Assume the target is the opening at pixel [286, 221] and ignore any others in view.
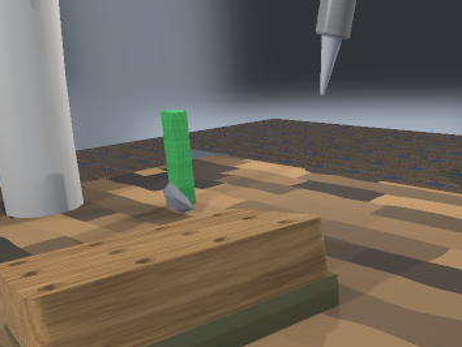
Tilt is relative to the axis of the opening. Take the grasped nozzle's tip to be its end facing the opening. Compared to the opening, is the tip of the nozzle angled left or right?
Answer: Left.
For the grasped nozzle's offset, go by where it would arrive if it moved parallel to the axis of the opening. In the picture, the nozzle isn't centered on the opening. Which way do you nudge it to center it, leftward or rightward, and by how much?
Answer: Leftward, 30.9 mm
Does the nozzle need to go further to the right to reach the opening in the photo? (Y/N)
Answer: N
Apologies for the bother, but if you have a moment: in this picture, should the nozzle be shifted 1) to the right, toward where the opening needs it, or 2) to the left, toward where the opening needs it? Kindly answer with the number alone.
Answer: 2
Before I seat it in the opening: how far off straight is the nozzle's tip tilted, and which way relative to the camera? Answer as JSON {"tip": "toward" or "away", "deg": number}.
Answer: {"tip": "away", "deg": 8}
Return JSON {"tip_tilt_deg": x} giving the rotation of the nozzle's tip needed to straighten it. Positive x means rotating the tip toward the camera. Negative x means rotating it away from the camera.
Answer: {"tip_tilt_deg": 8}
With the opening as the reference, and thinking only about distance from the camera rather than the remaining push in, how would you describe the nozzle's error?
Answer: Closer to the camera than the target
